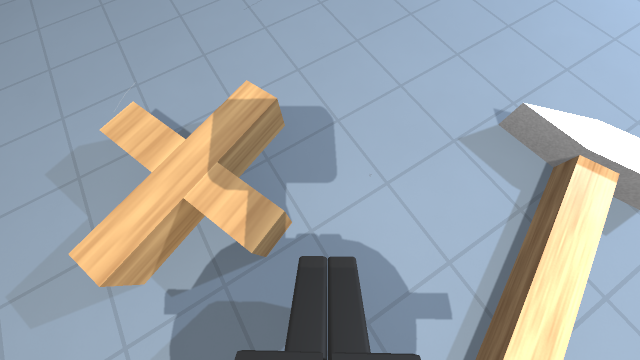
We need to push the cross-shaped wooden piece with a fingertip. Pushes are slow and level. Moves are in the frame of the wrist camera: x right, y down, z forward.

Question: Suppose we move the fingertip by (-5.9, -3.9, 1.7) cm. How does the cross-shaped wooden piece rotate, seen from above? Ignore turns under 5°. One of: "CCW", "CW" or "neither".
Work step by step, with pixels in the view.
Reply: The push goes from (327, 275) to (209, 184).
In the view, it goes mostly left.
The center of mass is at (197, 177). Projected to the push's height, it's at (191, 172).
The push's line passes through the center of mass.
Pushing left, through the center of mass, slides it with almost no turn.
Answer: neither
